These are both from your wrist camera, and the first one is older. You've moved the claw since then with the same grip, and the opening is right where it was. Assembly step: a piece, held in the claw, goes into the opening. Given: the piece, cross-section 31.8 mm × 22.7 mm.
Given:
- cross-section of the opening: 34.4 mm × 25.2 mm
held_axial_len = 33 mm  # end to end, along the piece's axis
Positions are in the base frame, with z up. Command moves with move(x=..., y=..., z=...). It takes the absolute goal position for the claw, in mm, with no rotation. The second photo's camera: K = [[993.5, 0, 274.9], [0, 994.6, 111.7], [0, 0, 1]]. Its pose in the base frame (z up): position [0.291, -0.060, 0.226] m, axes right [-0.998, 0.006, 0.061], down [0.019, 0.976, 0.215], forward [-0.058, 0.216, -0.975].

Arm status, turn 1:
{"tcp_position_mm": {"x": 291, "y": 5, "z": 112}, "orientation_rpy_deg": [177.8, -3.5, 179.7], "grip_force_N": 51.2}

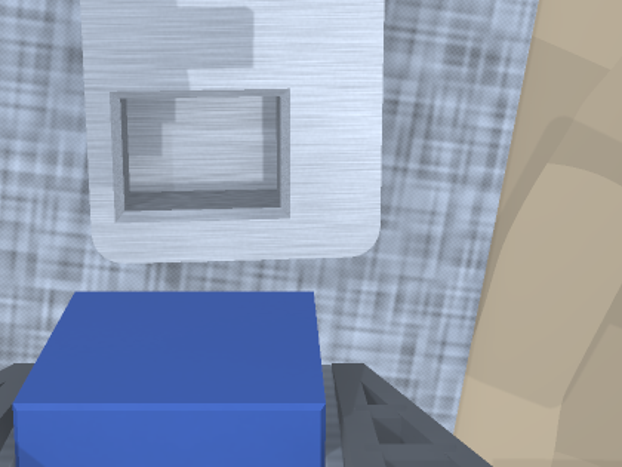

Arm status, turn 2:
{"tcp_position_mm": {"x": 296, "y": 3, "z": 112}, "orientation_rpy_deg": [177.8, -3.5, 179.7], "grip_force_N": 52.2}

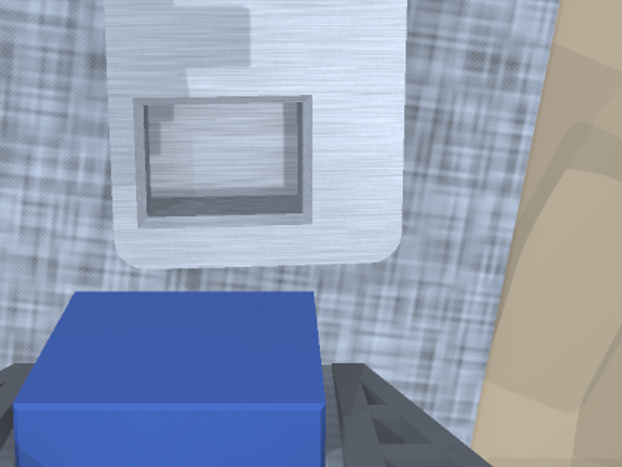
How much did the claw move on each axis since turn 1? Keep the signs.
{"x": 5, "y": -2, "z": 0}
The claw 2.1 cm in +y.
move(x=296, y=24, z=112)
